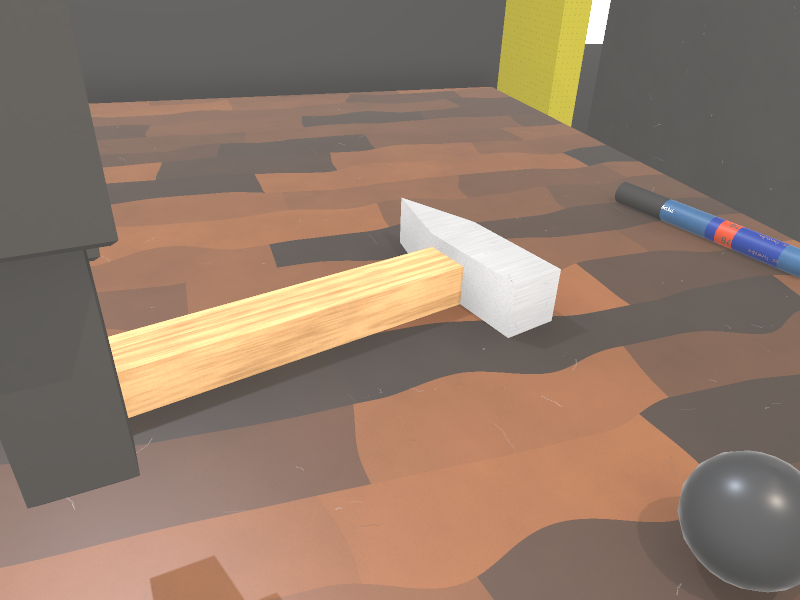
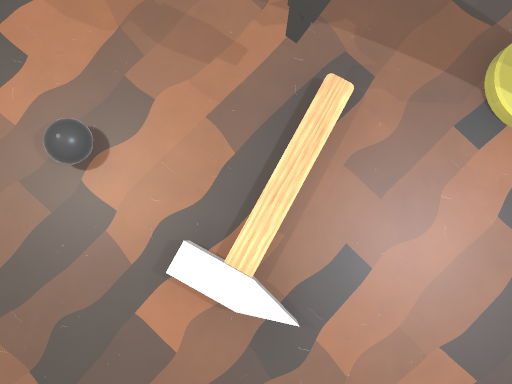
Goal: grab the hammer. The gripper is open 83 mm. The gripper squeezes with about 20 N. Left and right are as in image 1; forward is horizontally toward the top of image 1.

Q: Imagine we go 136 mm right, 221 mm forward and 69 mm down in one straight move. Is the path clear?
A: No
